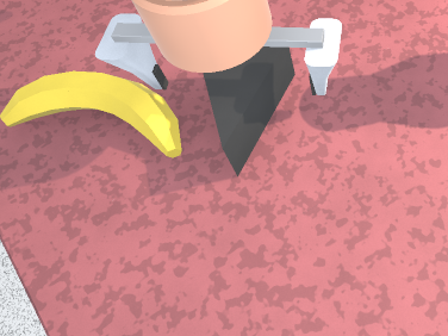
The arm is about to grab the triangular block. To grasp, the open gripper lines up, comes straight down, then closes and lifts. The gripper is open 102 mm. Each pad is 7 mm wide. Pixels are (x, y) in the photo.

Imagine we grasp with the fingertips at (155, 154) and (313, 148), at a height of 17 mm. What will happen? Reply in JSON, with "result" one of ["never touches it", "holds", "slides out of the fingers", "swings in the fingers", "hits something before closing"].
{"result": "holds"}
